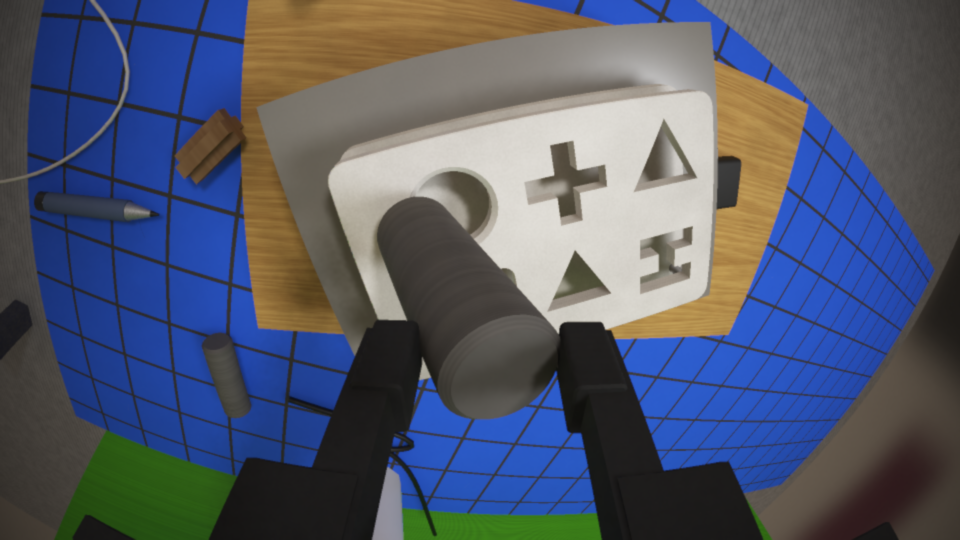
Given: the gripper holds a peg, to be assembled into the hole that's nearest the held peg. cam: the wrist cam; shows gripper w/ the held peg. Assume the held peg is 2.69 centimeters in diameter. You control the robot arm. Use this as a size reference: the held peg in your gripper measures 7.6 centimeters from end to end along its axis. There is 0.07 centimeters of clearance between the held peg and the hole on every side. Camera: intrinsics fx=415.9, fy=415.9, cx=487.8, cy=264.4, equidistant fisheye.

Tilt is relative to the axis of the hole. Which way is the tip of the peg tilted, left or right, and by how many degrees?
Left, 12 degrees

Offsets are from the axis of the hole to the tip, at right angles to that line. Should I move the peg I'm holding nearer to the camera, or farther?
I should move it nearer.

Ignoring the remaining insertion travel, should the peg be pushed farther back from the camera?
No.

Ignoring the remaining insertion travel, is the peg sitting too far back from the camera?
Yes.

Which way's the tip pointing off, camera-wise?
Toward the camera.

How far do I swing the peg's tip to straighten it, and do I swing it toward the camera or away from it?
2°, away from the camera

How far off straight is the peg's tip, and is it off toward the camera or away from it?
2°, toward the camera

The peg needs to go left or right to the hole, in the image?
Right

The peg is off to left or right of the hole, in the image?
Left

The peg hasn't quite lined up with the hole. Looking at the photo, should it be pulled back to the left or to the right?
It should be pulled back to the right.
